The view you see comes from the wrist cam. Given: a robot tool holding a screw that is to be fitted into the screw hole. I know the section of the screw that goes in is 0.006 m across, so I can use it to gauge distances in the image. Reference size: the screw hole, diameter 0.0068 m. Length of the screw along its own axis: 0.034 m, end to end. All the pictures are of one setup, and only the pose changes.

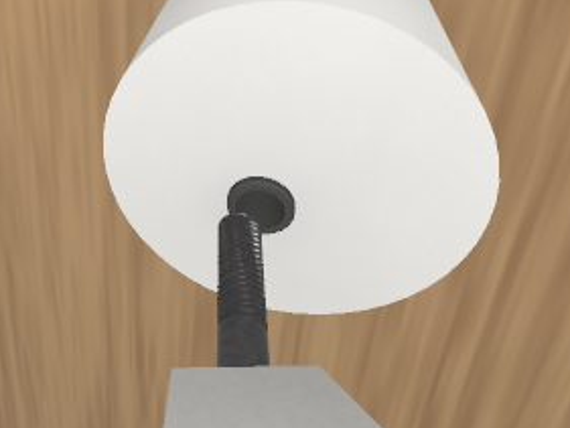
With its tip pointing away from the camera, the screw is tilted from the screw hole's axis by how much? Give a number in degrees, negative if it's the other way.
0
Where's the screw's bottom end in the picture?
[239, 227]
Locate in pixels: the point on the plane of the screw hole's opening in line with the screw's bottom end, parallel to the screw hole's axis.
[240, 219]

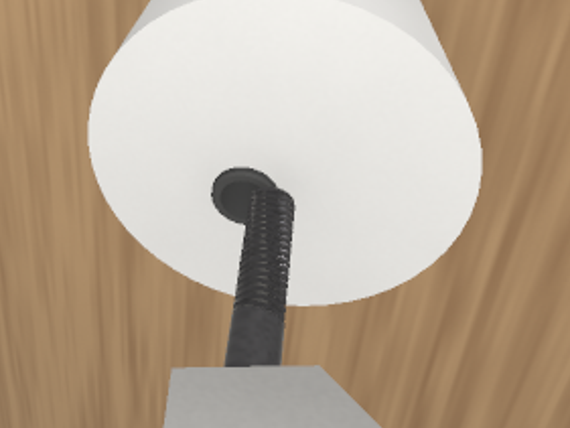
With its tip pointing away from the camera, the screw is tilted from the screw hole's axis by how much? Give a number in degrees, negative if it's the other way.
-12
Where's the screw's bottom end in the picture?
[272, 200]
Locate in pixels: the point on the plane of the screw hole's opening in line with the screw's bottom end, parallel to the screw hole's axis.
[273, 190]

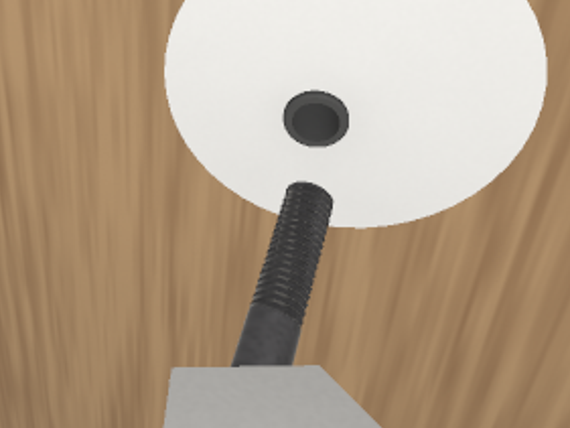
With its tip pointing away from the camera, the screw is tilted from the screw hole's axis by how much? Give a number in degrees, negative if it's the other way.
-16
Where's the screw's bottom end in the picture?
[310, 195]
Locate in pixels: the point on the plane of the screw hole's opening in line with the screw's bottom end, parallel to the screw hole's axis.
[309, 128]

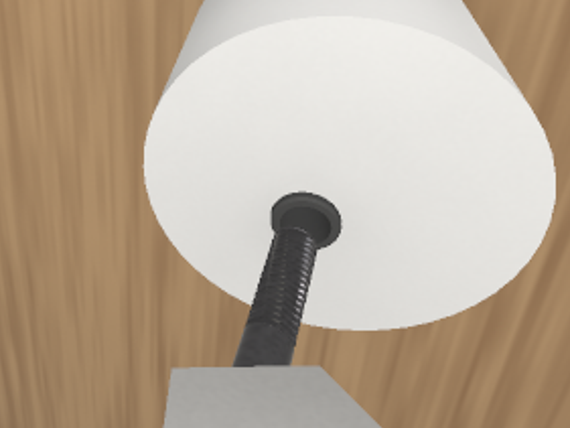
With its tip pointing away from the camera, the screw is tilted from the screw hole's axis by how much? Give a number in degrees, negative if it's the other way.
+2
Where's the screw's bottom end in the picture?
[295, 242]
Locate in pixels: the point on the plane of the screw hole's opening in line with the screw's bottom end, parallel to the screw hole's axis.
[295, 231]

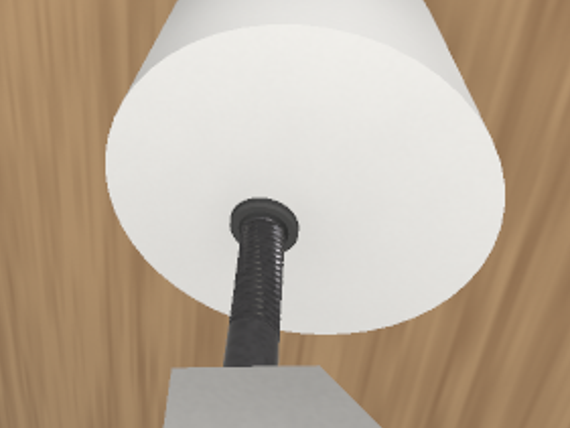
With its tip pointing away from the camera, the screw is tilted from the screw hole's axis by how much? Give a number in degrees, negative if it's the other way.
0
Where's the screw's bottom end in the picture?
[263, 231]
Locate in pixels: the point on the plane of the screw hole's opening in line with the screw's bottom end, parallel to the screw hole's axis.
[263, 231]

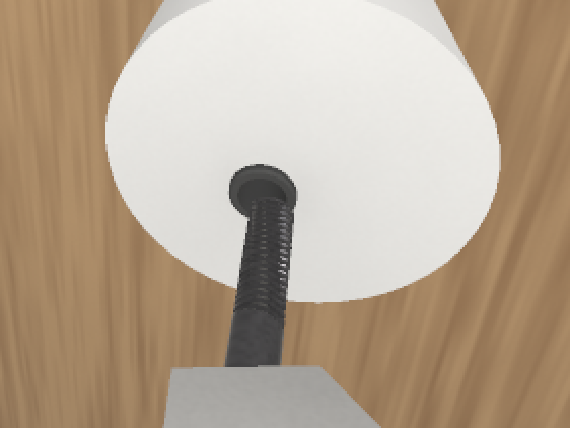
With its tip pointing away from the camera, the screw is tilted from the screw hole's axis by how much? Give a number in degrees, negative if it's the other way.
-8
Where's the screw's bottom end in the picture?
[272, 210]
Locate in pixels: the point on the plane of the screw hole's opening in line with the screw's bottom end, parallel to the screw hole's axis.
[273, 196]

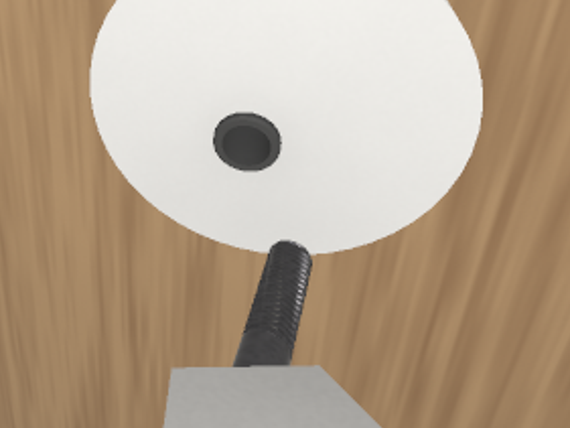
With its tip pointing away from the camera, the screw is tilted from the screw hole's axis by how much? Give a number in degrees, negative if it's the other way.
+6
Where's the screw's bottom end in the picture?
[290, 257]
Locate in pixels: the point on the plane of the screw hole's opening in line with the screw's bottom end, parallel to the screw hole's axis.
[291, 229]
